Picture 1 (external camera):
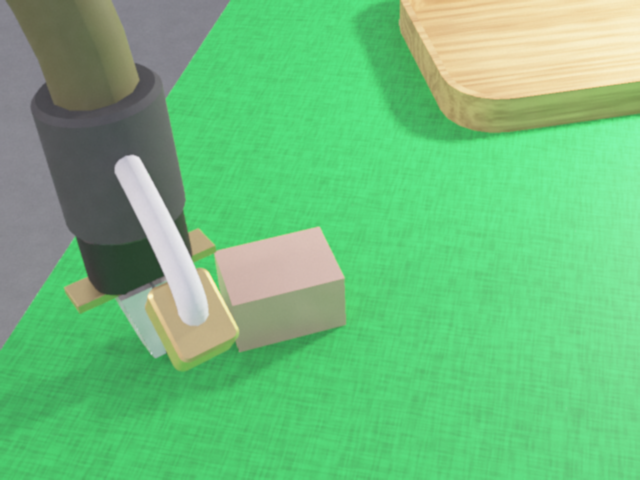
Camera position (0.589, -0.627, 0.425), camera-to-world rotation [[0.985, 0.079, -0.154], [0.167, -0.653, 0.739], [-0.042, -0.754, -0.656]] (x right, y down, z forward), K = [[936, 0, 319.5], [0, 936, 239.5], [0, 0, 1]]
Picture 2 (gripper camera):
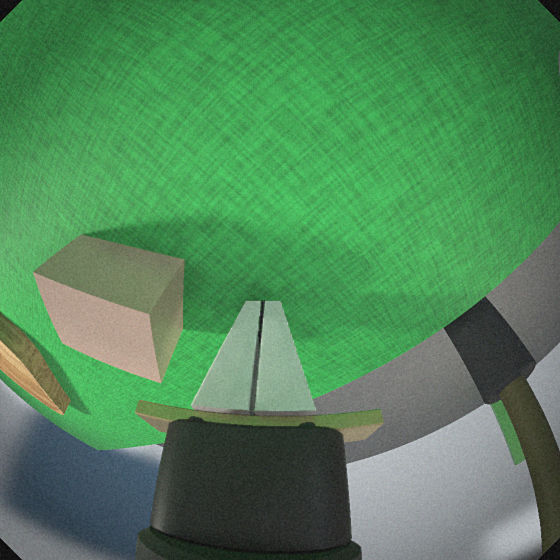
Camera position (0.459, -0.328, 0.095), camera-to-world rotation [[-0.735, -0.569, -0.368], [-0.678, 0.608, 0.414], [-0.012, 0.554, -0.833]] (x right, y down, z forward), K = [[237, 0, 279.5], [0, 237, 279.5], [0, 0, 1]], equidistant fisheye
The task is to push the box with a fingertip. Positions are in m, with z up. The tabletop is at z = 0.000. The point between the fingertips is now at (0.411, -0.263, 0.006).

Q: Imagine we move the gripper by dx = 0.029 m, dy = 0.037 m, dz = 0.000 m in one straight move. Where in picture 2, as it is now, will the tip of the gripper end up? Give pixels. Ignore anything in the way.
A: (182, 320)

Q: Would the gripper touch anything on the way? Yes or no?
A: Yes

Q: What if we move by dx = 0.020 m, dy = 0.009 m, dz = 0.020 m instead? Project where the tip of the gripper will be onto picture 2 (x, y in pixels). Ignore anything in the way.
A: (214, 330)
